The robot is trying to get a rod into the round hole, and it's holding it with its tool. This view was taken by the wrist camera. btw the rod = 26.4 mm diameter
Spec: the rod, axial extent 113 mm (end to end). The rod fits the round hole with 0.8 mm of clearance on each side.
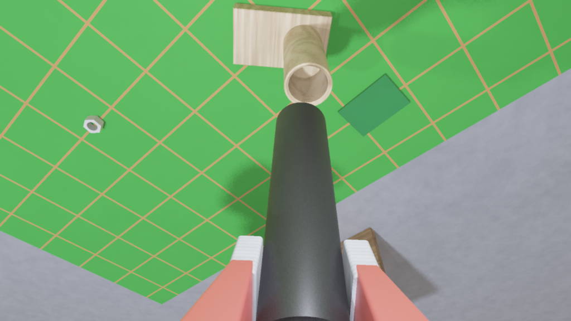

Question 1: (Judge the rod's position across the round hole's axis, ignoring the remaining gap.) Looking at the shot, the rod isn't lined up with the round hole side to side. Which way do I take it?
Right

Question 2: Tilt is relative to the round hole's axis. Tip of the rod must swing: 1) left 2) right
1

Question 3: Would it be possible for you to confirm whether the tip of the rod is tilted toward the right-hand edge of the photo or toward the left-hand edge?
It is tilted toward the right-hand edge.

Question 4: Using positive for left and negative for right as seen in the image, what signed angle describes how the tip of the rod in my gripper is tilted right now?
-2.2°

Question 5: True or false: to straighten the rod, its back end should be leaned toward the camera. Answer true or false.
false

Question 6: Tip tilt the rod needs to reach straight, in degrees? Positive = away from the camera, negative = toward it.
-2.6°

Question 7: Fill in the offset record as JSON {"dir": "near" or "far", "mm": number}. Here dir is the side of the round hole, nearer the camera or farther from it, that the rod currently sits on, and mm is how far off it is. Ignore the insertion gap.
{"dir": "near", "mm": 13}

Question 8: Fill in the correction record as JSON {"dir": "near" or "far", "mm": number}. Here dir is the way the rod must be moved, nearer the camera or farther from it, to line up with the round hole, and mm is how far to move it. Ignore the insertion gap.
{"dir": "far", "mm": 13}
